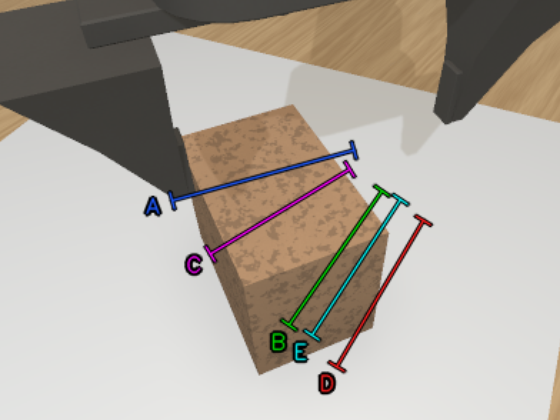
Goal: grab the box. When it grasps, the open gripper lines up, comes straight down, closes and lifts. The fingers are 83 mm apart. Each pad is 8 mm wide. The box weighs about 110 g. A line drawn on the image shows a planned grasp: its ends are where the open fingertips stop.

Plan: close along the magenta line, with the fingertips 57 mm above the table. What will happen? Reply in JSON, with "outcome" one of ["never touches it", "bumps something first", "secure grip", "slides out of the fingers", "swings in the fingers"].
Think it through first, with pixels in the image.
Open fingertips: (210, 254) and (349, 169)
Way in: clear.
The fingers overlap it by 18 mm from their tips.
Width at the pads: 65 mm
Once gripped, the pads press on it about 15° from head-on.
Weight: about 110 g
Center of mass: (276, 234), 4 mm horizontally from the middle of where it's gripped
The pads can hold that.
Answer: {"outcome": "secure grip"}
